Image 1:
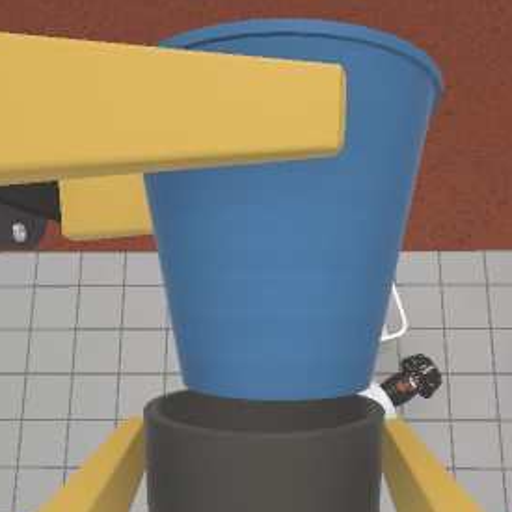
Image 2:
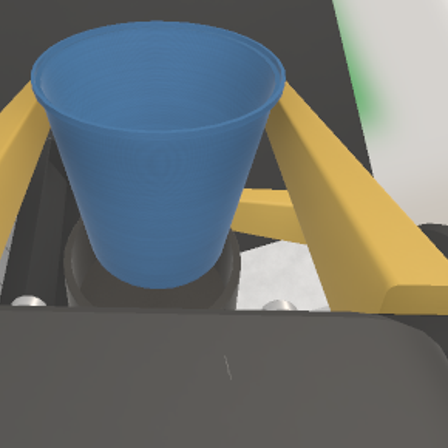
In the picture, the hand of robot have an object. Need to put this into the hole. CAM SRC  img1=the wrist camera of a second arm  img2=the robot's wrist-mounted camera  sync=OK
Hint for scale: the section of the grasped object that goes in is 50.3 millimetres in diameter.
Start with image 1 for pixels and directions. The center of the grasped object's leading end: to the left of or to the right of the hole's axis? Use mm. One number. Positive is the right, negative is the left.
3

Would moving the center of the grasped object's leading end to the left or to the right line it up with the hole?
Left

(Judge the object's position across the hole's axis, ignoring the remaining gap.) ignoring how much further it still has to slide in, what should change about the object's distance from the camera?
make it farther

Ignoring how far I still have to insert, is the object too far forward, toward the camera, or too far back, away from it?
It's too far forward.

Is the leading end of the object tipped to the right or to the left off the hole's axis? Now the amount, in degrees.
0.0°
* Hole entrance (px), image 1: (264, 403)
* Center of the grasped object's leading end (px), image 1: (276, 381)
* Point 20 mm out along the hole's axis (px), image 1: (264, 331)
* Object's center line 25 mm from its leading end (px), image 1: (277, 287)
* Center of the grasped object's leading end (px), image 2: (157, 227)
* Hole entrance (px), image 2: (152, 247)
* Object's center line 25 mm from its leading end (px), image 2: (157, 175)
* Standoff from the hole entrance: 7 mm
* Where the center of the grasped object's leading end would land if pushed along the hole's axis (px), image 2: (157, 240)
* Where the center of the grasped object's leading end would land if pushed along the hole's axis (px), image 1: (276, 405)

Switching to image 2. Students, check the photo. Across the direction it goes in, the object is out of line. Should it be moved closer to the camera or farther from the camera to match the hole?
Closer

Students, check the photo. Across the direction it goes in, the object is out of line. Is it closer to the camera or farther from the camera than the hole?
Farther

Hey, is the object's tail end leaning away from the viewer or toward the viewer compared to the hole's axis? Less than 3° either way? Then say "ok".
ok
